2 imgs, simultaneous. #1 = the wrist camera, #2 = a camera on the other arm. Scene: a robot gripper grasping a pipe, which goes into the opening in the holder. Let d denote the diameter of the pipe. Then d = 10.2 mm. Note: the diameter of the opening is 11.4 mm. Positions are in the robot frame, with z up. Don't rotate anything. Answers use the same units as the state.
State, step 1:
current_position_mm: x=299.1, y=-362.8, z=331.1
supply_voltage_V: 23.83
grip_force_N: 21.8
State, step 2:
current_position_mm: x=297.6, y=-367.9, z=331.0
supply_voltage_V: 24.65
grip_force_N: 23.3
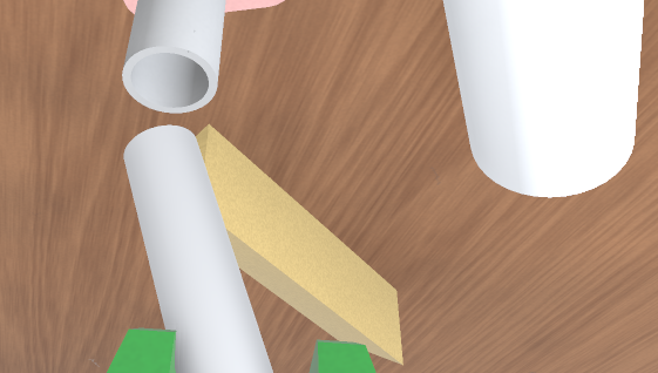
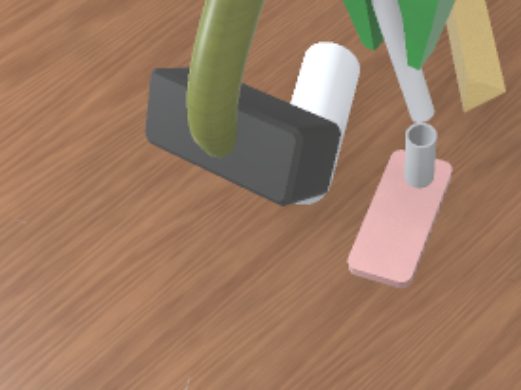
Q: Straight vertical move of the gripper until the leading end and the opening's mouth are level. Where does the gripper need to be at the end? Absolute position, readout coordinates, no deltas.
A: x=297.6, y=-367.9, z=318.8

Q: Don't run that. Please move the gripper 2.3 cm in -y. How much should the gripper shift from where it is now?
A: x=0.0, y=-23.0, z=0.0

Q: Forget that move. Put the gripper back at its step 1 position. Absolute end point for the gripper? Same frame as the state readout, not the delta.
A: x=299.1, y=-362.8, z=331.1
